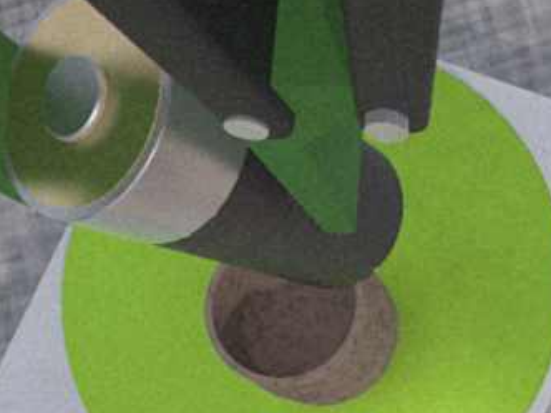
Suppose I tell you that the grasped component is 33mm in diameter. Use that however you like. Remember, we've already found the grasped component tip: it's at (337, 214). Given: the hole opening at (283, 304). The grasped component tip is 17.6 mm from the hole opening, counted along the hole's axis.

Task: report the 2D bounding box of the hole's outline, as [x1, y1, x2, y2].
[211, 233, 356, 377]

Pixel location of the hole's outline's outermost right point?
(356, 303)

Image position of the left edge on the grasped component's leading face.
(275, 222)

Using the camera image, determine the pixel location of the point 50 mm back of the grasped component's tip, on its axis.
(145, 130)

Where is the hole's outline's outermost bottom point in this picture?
(280, 377)

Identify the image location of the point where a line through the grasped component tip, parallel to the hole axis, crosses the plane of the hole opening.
(357, 240)

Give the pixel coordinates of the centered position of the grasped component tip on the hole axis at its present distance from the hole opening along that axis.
(255, 286)

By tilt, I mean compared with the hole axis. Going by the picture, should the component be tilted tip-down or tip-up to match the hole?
tip-down

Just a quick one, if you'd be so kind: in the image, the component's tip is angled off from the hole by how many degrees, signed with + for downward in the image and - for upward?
-4.3°

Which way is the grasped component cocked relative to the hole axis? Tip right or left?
right

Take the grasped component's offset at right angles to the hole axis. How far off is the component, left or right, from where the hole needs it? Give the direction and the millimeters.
18 mm right

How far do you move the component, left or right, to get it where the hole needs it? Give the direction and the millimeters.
18 mm left

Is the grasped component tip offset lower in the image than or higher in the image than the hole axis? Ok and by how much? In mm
higher, 16 mm

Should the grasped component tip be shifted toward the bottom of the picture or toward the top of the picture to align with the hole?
down
